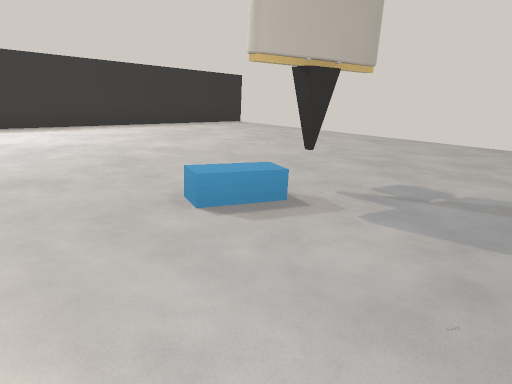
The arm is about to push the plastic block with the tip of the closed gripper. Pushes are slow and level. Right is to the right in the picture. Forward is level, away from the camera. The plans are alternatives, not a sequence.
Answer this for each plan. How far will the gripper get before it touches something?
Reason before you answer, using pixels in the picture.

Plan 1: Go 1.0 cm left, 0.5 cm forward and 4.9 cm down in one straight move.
Path of the gripper's tip: [309, 149] to [294, 197]
Height above the table: 3.7 cm to -1.3 cm
After 3.9 cm, a finger hits the table at [296, 185].
Answer: About 3.9 cm

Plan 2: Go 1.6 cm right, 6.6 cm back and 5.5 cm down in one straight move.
Path of the gripper's tip: [309, 149] to [333, 229]
Height above the table: 3.7 cm to -1.9 cm
After 5.9 cm, a finger hits the table at [323, 199].
Answer: About 5.9 cm
